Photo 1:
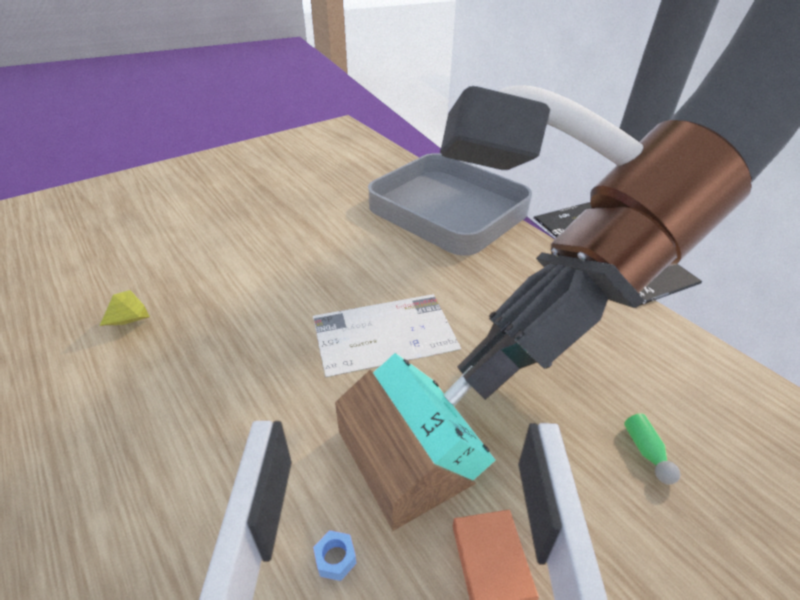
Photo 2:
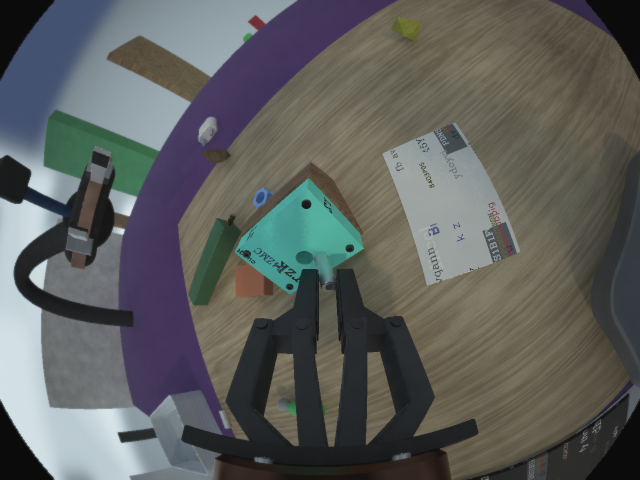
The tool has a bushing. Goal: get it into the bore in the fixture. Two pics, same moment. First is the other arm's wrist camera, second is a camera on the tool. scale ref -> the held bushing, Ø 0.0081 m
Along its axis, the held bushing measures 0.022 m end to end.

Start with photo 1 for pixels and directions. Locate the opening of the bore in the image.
(450, 409)
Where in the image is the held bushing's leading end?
(448, 400)
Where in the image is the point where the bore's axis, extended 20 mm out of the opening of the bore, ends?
(479, 383)
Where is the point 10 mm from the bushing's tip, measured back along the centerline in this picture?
(461, 387)
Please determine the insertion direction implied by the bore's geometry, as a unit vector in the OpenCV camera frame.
[-0.73, 0.68, 0.06]
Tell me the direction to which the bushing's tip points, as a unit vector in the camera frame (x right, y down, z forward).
[-0.71, 0.70, -0.13]
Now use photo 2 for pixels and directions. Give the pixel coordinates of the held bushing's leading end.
(321, 258)
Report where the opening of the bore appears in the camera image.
(304, 258)
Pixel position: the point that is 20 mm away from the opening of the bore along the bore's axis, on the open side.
(302, 284)
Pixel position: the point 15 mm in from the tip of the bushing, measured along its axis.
(326, 277)
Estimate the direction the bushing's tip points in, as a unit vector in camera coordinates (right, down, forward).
[-0.19, -0.57, 0.80]
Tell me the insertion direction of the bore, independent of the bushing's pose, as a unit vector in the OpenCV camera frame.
[0.00, -0.57, 0.82]
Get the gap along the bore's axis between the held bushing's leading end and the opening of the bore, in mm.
1.2
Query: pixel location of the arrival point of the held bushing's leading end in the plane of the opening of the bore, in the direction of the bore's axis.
(321, 257)
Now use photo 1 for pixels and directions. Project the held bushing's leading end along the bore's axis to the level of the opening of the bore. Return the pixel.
(446, 402)
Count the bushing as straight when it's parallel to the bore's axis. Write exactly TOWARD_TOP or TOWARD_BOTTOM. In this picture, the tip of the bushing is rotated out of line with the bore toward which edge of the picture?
TOWARD_BOTTOM
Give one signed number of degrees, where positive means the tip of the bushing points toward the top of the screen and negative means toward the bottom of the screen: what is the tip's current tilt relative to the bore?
-4
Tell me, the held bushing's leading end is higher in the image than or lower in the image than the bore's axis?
Higher
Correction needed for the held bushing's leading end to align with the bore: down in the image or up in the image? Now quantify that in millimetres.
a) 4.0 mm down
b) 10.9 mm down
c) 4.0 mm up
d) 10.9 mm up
a
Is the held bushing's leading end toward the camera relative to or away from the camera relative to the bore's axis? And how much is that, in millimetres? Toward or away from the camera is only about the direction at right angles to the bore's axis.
8.2 mm away
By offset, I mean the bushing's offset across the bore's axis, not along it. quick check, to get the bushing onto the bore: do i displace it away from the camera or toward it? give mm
toward the camera, 8.2 mm
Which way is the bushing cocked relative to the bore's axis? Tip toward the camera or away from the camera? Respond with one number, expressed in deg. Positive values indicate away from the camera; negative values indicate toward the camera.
-10
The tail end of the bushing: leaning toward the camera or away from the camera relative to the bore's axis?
Away
